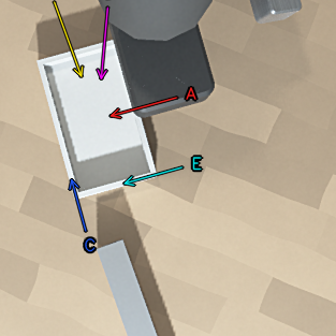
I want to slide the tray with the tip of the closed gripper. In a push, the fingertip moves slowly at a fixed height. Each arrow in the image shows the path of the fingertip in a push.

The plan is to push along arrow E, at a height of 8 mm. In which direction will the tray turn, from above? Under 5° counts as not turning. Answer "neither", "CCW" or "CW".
CW
